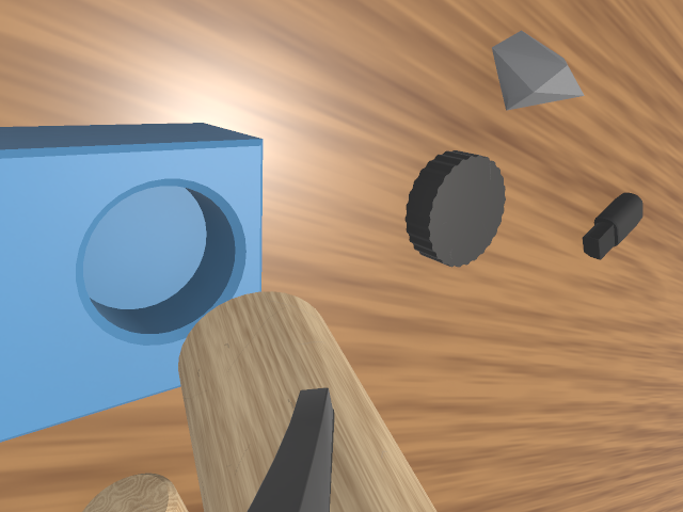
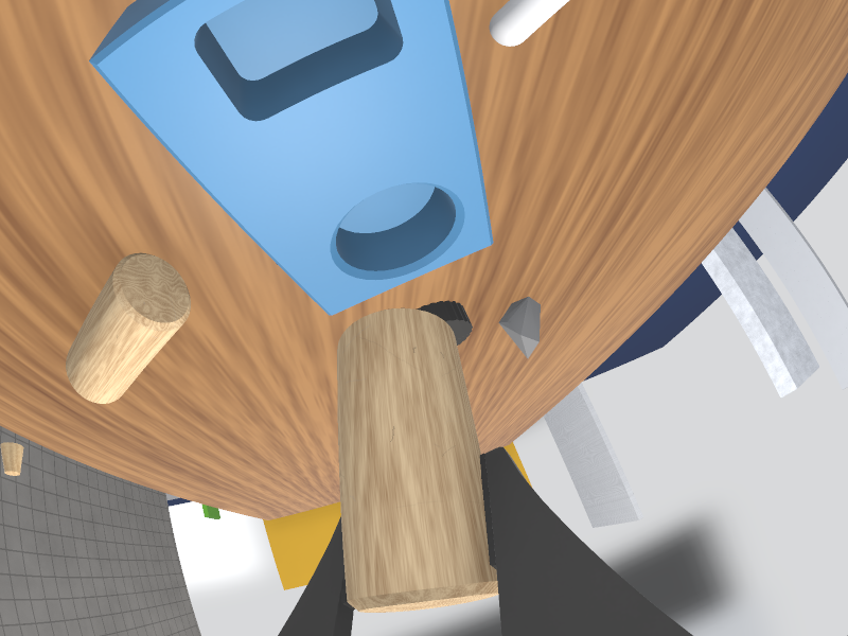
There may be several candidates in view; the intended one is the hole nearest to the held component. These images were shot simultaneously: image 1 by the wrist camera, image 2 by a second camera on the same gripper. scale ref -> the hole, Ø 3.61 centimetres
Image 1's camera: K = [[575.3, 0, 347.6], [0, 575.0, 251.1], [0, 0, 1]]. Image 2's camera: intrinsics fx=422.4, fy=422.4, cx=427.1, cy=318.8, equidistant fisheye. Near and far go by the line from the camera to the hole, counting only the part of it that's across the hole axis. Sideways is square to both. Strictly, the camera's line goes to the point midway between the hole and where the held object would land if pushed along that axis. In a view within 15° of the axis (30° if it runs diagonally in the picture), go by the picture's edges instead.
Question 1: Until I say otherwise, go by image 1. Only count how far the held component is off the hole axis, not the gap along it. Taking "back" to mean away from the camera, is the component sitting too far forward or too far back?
too far back

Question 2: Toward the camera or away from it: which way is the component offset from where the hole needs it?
Away

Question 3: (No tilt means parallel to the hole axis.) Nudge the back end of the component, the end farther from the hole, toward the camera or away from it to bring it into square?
Away from it

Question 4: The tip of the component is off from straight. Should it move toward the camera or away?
toward

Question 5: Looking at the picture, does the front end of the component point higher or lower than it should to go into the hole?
higher

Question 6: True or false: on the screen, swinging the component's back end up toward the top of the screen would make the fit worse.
False

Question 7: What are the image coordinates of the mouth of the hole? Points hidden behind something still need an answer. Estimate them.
(168, 264)

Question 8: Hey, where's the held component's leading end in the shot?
(254, 351)

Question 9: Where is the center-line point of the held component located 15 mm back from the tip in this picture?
(272, 398)

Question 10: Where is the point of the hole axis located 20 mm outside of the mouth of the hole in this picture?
(206, 293)

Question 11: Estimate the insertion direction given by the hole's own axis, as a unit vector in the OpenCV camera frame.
[-0.62, -0.28, 0.73]

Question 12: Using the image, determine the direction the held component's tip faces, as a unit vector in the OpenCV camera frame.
[-0.36, -0.45, 0.82]

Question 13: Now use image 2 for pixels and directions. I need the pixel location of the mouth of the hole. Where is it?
(399, 236)

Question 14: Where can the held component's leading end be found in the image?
(396, 343)

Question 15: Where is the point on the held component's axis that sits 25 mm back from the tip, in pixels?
(405, 426)

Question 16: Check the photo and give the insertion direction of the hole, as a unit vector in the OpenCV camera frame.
[-0.34, -0.83, 0.44]

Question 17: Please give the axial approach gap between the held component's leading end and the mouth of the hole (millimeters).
26.9

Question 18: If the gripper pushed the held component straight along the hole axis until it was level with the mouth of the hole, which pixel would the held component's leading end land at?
(368, 266)

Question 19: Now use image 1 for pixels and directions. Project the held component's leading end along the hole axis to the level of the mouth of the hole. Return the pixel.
(199, 306)
